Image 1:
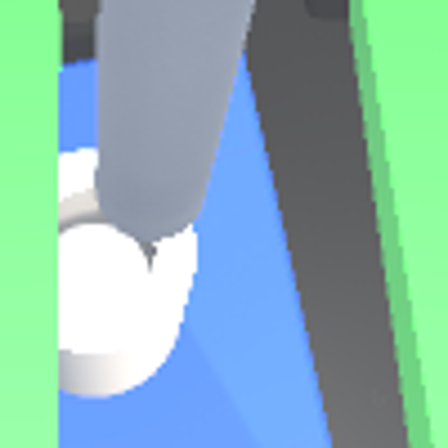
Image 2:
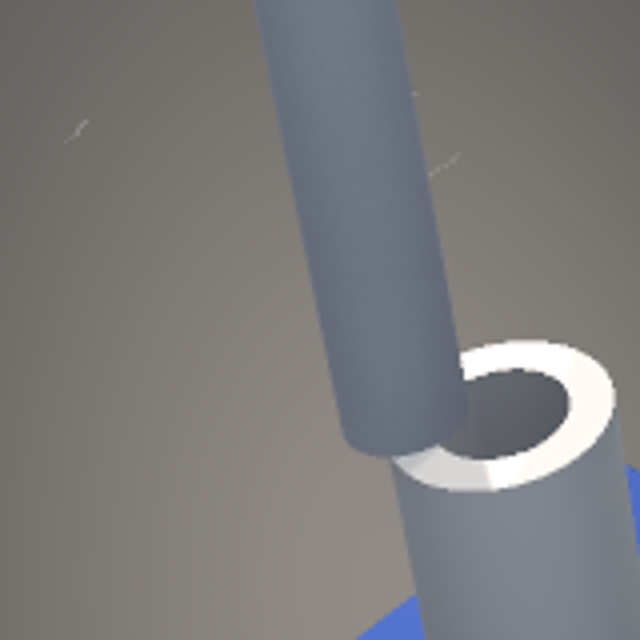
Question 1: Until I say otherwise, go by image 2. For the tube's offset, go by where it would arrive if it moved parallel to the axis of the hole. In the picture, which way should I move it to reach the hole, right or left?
right
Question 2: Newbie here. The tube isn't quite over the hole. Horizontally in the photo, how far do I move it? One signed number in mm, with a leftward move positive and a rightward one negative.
-9 mm
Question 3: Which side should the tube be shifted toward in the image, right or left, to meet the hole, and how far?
Right, 9 mm
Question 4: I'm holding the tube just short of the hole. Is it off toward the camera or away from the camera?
It's off away from the camera.
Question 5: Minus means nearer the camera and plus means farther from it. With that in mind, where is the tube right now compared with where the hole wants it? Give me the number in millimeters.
+3 mm
